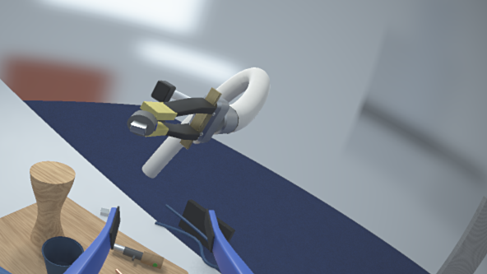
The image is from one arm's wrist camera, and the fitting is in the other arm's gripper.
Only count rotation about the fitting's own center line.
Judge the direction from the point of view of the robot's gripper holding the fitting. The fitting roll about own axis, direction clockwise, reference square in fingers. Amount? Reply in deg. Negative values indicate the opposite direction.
11.8
